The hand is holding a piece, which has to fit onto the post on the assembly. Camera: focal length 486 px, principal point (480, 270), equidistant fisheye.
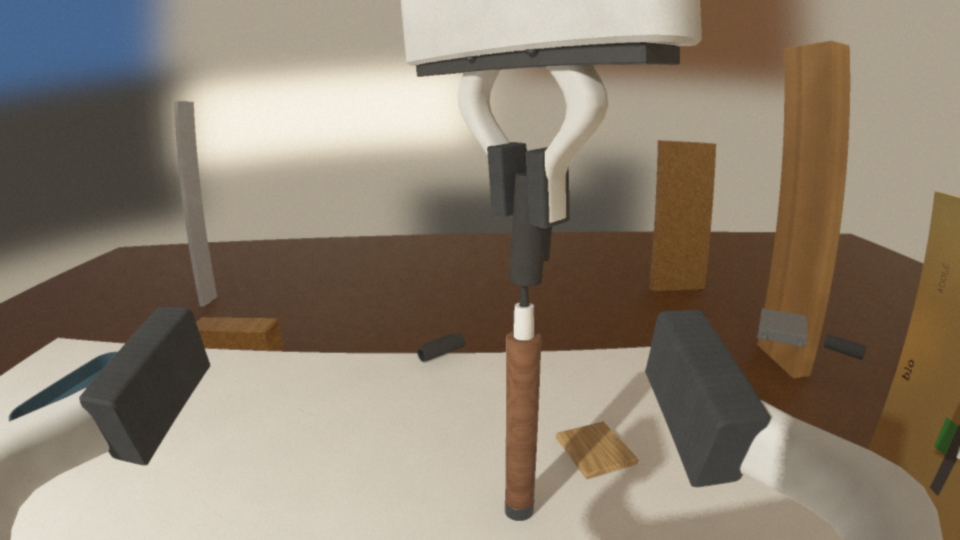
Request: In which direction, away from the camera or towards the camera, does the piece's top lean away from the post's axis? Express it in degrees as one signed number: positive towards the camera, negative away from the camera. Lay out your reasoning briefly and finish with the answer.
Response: If it were straight, the piece would be seen about 71° from end-on
It's seen about 71° from end-on
Its top leans 71 - 71 = 0°
Answer: 0
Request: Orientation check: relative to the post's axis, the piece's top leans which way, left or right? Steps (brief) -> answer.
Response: Bottom at (525, 281)
20 mm back along its center line: (528, 233)
If it were straight, that would be at (525, 233)
The difference has a component of 3.4 px right
At about 2.51 px/mm, that's 3.4 / 2.51 = 1.4 mm
Its top leans asin(1.4 / 20) = 4° that way, so its bottom points left
Answer: Right
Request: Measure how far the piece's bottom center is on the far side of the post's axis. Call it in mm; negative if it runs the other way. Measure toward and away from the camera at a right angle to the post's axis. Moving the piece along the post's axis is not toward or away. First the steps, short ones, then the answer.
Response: Bottom at (525, 281), post at (524, 284)
Gap along the axis ≈ 2.3 mm
Pushed straight on, it lands at (525, 286)
Its miss has a component of 1.8 px towards the camera
Scale that way ≈ 0.79 px/mm
Offset = 1.8 / 0.79 = 2.3 mm
Answer: -2.3
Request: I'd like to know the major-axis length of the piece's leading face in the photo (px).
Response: 33
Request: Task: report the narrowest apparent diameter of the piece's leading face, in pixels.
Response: 10
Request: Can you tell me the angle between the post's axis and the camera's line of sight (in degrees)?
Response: 71
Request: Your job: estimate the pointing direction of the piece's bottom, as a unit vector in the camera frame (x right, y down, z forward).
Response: [-0.05, 0.95, 0.30]
